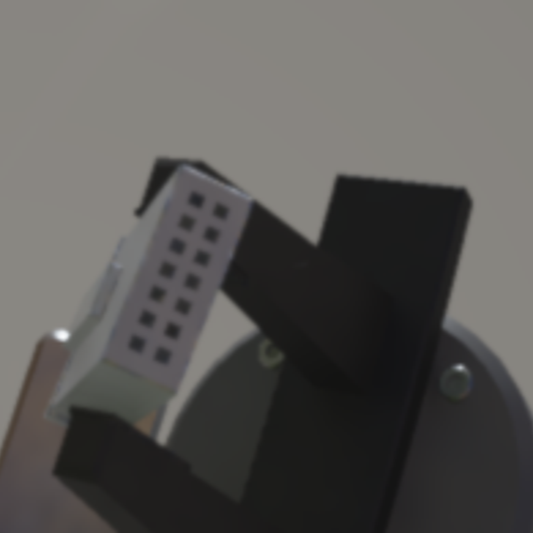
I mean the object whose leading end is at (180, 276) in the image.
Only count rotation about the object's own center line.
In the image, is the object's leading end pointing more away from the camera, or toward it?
toward

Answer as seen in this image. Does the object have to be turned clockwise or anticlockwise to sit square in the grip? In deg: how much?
anticlockwise, 5°

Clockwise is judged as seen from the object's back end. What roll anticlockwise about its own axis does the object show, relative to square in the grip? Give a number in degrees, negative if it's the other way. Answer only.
5

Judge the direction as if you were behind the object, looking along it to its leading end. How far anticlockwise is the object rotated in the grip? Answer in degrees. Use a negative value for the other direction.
5

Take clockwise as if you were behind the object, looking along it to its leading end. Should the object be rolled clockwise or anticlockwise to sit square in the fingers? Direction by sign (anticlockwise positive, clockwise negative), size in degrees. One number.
-5
